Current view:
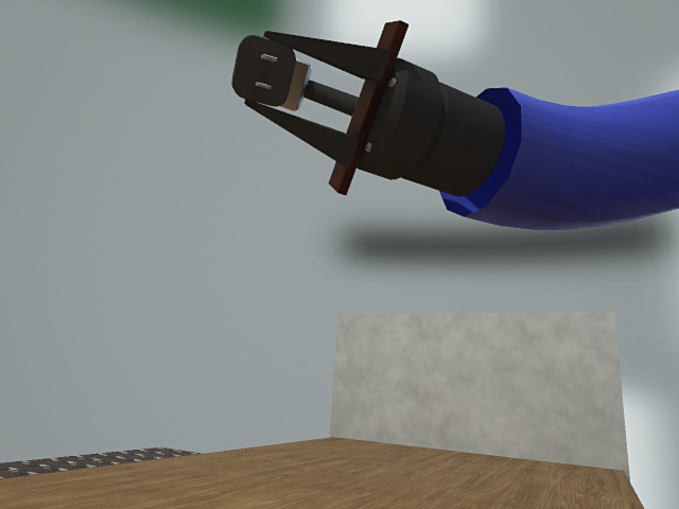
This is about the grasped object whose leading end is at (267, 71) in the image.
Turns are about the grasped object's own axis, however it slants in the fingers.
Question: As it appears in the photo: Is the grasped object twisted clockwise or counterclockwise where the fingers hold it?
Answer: counterclockwise
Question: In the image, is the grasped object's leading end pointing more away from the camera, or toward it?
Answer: toward
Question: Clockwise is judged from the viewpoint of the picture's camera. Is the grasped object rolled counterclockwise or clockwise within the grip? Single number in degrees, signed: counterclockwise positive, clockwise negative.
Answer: 4
